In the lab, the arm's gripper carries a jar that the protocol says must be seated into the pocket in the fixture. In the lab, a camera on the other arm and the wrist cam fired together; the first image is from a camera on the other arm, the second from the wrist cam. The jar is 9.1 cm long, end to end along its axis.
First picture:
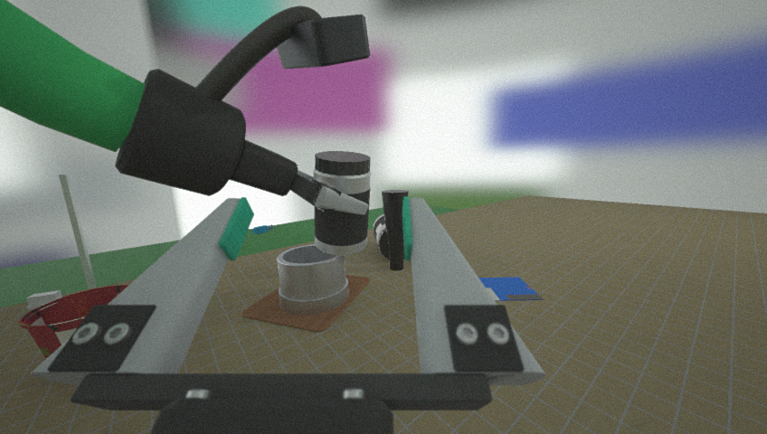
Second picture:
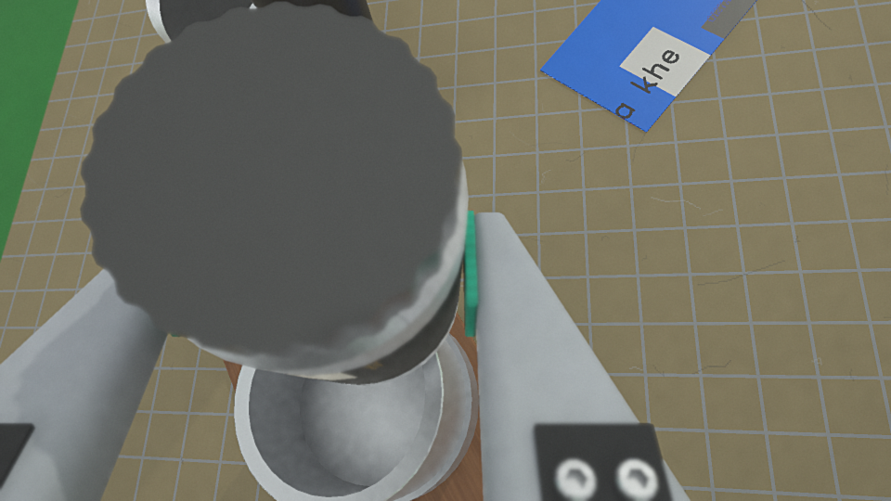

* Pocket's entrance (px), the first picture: (311, 253)
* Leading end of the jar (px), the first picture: (341, 243)
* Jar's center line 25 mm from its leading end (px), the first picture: (341, 221)
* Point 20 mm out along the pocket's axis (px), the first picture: (309, 234)
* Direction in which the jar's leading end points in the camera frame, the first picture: [-0.08, 0.92, 0.39]
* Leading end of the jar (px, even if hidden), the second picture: (368, 292)
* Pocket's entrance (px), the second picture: (334, 394)
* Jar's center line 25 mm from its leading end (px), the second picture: (354, 273)
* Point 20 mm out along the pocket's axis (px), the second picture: (302, 389)
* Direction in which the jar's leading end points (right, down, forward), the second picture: [0.00, 0.27, 0.96]
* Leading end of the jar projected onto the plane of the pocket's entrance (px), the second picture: (376, 298)
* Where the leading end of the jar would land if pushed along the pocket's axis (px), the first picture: (341, 249)
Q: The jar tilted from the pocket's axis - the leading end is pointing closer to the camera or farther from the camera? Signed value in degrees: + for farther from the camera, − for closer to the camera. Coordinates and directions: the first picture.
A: 12
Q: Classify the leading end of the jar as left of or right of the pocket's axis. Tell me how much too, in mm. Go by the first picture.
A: 30.7 mm right
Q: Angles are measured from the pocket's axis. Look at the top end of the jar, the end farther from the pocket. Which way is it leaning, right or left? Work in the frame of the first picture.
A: Right
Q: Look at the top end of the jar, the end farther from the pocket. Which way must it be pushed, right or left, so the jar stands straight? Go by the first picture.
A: Left
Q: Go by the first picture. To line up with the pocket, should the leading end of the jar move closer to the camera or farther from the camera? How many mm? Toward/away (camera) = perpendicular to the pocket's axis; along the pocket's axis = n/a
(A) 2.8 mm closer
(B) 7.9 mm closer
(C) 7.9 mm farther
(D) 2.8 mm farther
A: A
